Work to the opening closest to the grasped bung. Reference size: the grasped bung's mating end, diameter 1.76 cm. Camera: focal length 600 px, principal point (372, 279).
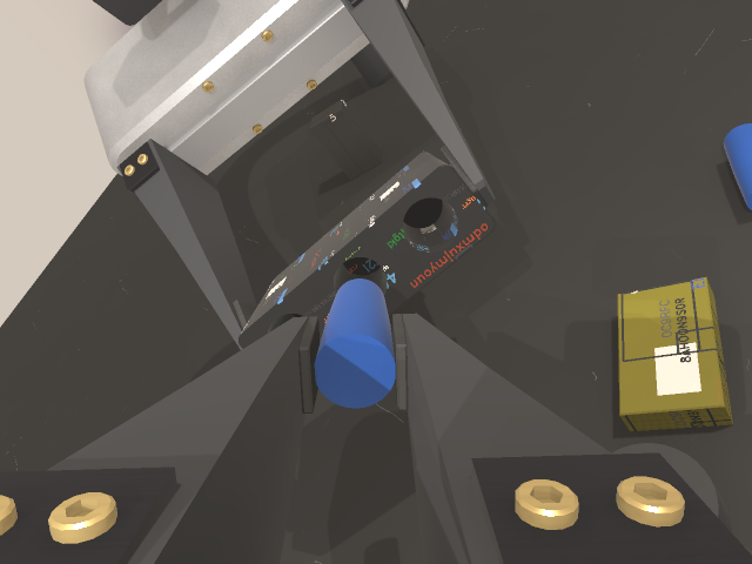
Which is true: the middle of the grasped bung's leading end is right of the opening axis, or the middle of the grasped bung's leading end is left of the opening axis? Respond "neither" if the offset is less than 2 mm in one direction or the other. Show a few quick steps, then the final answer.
Tip at (359, 302), opening at (360, 283)
Gap along the axis ≈ 24.0 mm
Pushed straight in, it lands at (361, 281)
Its miss has a component of 0.9 px right
Scale that way ≈ 2.97 px/mm
Offset = 0.9 / 2.97 = 0.3 mm
So: neither
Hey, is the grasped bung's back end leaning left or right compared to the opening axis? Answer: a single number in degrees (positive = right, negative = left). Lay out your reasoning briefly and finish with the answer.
Tip at (359, 302)
30 mm back along its center line: (356, 343)
If it were straight, that would be at (357, 337)
The difference has a component of 0.1 px left
At about 4.0 px/mm, that's 0.1 / 4.0 = 0.0 mm
Its back end leans asin(0.0 / 30) = 0° that way
So: 0
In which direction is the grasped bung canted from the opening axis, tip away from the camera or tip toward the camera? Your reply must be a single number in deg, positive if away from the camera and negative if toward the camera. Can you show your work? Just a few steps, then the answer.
Tip at (359, 302)
30 mm back along its center line: (356, 343)
If it were straight, that would be at (357, 337)
The difference has a component of 6.1 px away from the camera
At about 3.76 px/mm, that's 6.1 / 3.76 = 1.6 mm
Its back end leans asin(1.6 / 30) = 3° that way, so its tip points toward the camera
So: -3
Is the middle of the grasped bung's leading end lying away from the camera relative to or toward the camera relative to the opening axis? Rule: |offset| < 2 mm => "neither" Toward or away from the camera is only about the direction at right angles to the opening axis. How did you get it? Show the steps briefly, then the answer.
Tip at (359, 302), opening at (360, 283)
Gap along the axis ≈ 24.0 mm
Pushed straight in, it lands at (361, 281)
Its miss has a component of 2.3 px toward the camera
Scale that way ≈ 2.87 px/mm
Offset = 2.3 / 2.87 = 0.8 mm
So: neither
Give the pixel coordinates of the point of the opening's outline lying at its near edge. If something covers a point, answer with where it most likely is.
(362, 257)
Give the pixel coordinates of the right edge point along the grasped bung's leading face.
(384, 304)
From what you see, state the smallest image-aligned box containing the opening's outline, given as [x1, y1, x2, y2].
[333, 257, 387, 309]
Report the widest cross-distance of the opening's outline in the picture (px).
54 px
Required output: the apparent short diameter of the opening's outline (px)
52 px
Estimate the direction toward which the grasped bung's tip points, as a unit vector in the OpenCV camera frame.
[0.01, -0.31, 0.95]
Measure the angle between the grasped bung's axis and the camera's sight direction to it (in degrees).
20 degrees
